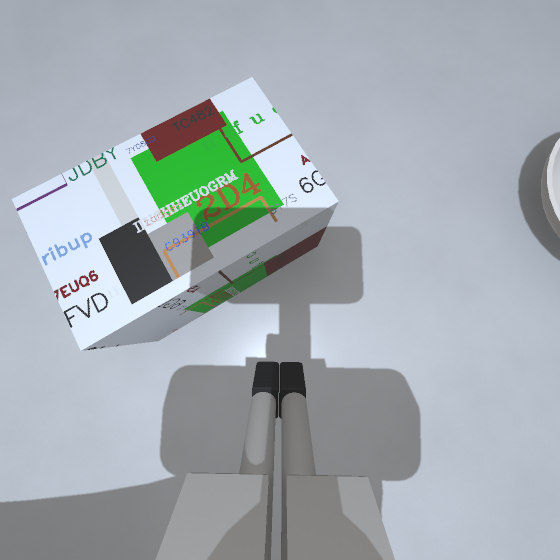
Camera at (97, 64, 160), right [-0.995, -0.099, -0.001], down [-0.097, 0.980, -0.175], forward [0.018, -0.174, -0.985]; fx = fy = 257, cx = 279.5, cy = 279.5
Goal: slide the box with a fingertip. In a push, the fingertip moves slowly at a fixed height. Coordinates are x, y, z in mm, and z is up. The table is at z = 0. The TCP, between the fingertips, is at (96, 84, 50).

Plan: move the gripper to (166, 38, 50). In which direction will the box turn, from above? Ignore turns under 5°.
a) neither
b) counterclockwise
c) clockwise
c

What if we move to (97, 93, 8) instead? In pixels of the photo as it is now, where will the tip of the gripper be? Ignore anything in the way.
(276, 378)

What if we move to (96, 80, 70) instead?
(280, 375)

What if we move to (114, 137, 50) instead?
(215, 518)
